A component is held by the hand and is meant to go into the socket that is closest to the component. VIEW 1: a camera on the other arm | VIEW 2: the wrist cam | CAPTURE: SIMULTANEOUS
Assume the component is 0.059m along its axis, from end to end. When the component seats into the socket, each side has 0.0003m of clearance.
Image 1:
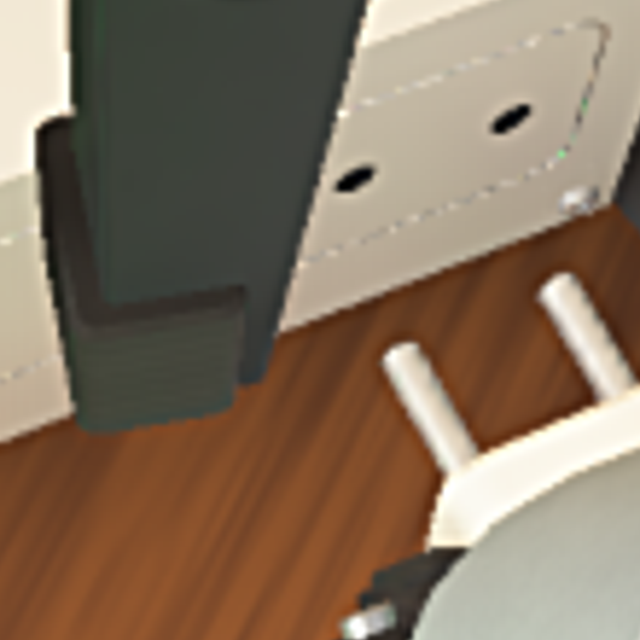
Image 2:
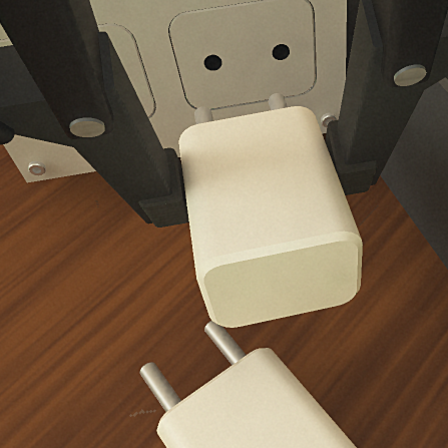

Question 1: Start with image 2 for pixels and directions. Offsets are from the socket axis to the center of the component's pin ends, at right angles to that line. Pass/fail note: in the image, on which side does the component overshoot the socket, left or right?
Left
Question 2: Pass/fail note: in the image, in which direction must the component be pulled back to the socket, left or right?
Right
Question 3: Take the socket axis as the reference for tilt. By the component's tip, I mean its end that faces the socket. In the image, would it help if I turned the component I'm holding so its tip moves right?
Yes
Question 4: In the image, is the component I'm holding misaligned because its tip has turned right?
No
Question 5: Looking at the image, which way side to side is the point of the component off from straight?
Left
